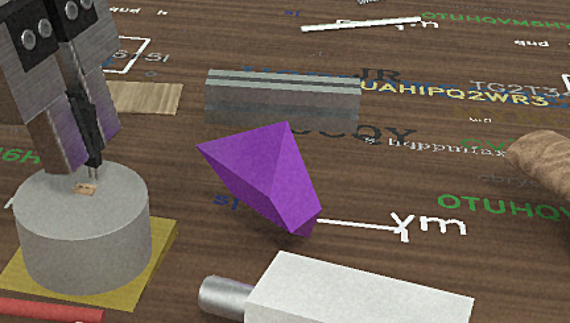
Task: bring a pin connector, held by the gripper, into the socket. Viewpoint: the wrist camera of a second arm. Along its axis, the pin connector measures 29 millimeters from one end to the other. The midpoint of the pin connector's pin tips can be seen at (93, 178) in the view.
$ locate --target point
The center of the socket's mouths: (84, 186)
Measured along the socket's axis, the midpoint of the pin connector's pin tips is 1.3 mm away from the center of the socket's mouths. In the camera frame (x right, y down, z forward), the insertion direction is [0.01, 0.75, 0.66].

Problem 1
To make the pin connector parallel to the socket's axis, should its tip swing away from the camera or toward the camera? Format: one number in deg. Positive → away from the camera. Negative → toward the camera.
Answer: 0
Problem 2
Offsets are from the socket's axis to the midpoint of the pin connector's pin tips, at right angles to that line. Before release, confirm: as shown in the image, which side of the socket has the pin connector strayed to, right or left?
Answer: Right
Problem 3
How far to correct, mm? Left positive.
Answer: 3.7 mm
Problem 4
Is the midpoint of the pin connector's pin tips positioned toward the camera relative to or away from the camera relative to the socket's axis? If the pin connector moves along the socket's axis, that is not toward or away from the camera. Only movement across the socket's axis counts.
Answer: away
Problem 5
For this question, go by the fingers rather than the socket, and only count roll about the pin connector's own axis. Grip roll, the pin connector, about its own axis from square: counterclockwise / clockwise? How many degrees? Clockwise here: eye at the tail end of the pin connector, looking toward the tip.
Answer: Hard to tell from this view: probably between 37 deg clockwise and 17 deg counterclockwise. I'd look again from closer, or from another side.
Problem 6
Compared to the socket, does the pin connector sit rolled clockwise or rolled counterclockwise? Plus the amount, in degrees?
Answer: Hard to tell from this view: probably between 45 deg clockwise and 10 deg counterclockwise. A closer look or another angle would help.
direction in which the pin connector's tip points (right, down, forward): [0.01, 0.75, 0.66]
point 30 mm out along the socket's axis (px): (73, 110)
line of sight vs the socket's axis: 55 deg
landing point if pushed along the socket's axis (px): (94, 181)
